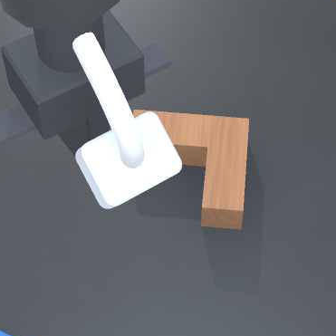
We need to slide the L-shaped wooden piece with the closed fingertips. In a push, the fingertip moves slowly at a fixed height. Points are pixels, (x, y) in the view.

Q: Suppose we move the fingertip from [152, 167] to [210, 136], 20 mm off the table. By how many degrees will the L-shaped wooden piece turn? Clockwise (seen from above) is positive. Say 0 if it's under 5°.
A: 32
